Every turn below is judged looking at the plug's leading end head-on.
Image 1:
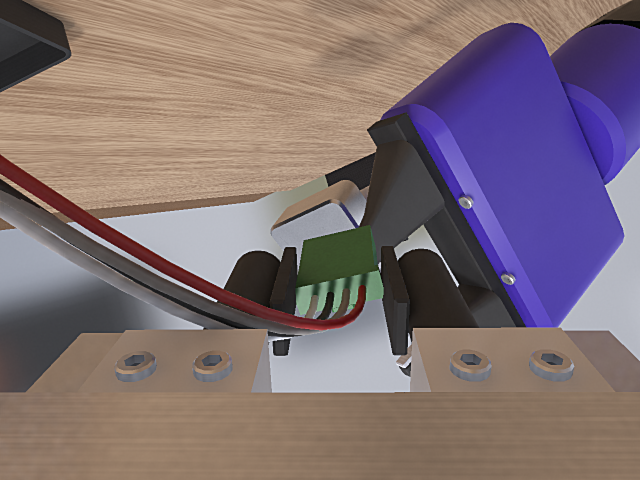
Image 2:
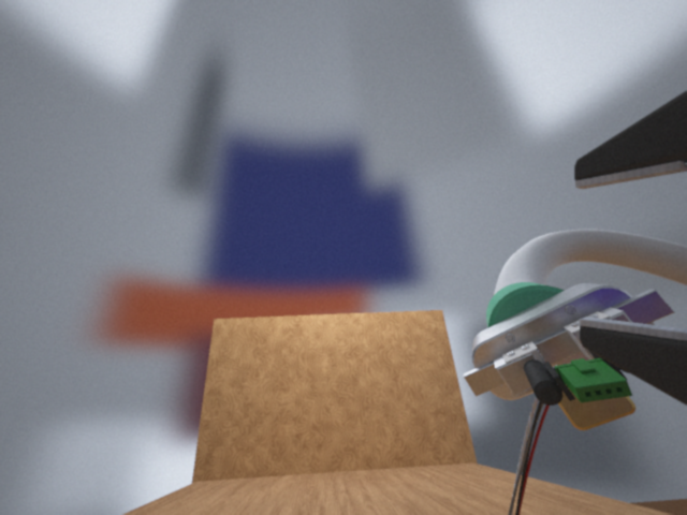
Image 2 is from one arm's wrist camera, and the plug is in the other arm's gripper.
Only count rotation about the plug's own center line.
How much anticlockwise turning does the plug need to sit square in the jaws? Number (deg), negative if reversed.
+14

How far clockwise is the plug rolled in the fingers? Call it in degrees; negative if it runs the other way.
+14
